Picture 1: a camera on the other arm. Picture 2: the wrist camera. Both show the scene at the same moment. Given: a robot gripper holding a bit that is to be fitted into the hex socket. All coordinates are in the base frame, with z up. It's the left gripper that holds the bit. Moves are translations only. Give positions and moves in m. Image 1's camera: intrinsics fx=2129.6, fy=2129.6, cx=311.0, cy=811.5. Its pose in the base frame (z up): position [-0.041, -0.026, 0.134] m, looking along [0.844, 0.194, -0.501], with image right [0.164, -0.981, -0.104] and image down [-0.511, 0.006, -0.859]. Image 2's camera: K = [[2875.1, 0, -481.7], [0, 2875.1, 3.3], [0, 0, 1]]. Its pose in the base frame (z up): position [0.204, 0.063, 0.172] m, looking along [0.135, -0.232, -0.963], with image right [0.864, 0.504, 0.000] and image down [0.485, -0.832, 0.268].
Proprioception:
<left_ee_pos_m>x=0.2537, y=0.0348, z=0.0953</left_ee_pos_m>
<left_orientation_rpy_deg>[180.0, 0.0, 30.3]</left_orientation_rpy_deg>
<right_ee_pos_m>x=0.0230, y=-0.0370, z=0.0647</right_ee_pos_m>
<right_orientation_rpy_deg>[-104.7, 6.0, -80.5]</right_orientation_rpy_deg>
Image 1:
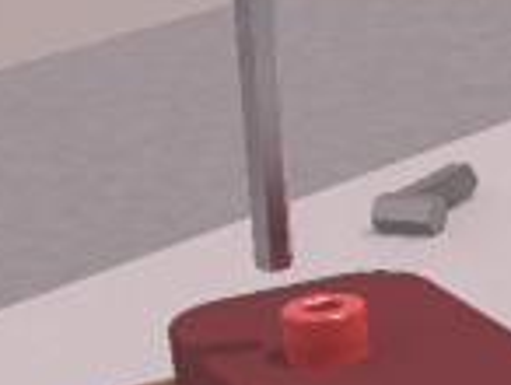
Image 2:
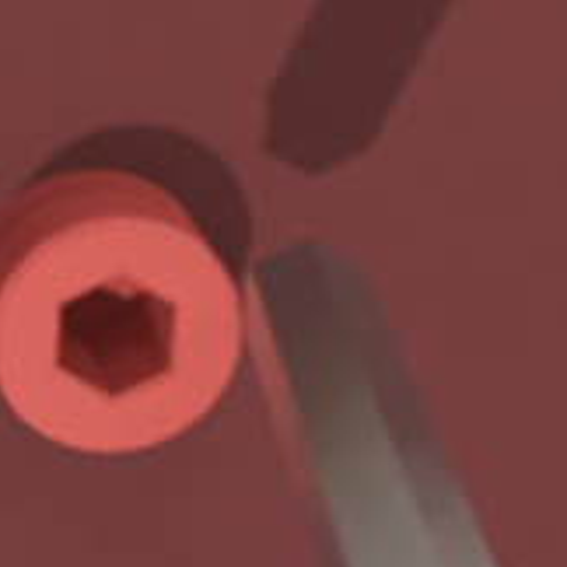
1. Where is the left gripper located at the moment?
x=0.2537, y=0.0348, z=0.0953

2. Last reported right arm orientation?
[-104.7, 6.0, -80.5]

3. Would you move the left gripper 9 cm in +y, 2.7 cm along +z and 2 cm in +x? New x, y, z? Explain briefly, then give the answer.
Now at x=0.2537, y=0.0348, z=0.0953
Move by x=0.0200, y=0.0900, z=0.0270
x: 0.2537 + 0.0200 = 0.2737
y: 0.0348 + 0.0900 = 0.1248
z: 0.0953 + 0.0270 = 0.1223
Answer: x=0.2737, y=0.1248, z=0.1223
